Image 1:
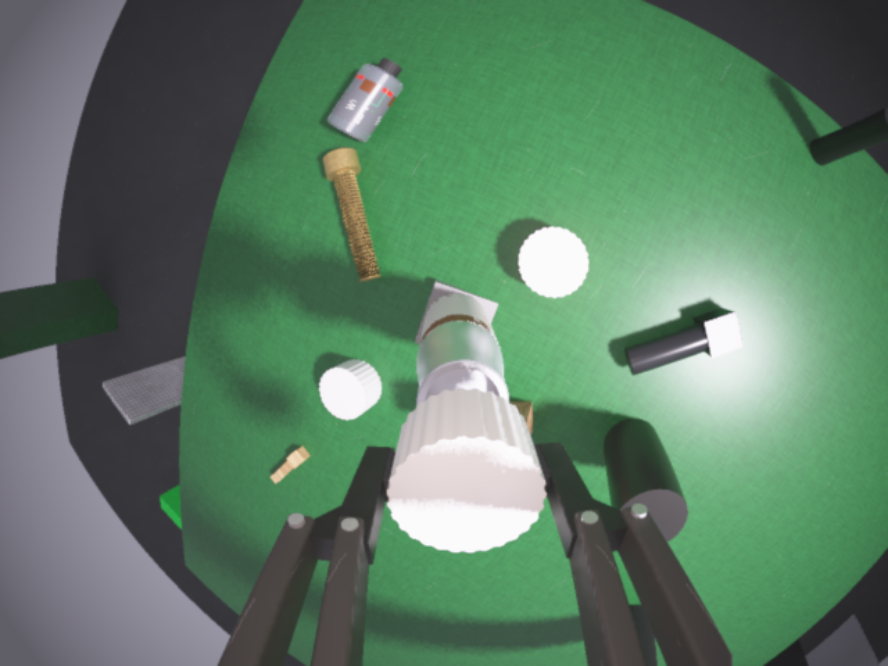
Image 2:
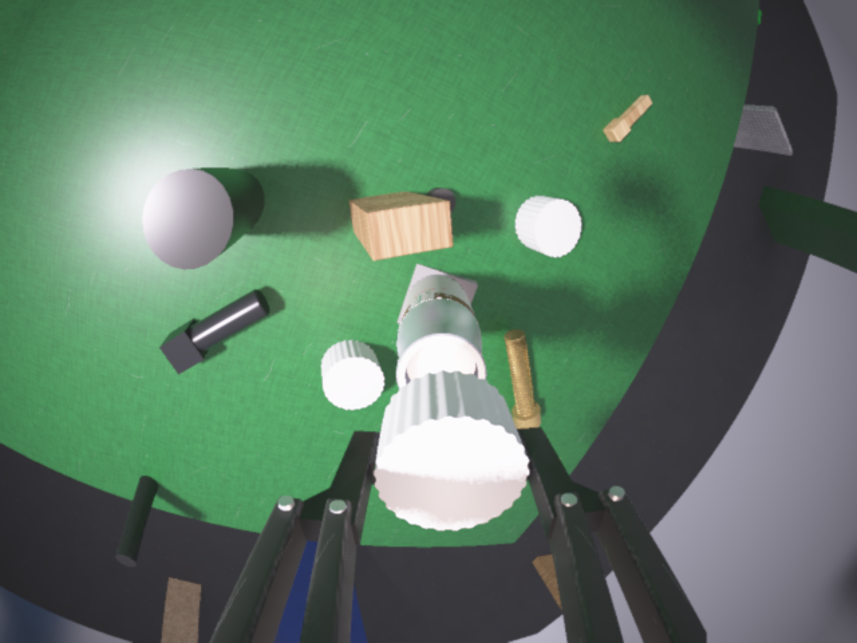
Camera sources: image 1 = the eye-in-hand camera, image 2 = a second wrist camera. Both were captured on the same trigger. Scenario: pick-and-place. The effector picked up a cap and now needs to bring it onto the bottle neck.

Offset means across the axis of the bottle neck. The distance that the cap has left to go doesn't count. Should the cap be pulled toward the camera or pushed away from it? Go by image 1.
pushed
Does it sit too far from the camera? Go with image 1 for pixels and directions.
No.
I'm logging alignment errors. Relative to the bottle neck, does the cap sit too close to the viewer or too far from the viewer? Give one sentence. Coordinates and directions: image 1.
It sits too close to the viewer.
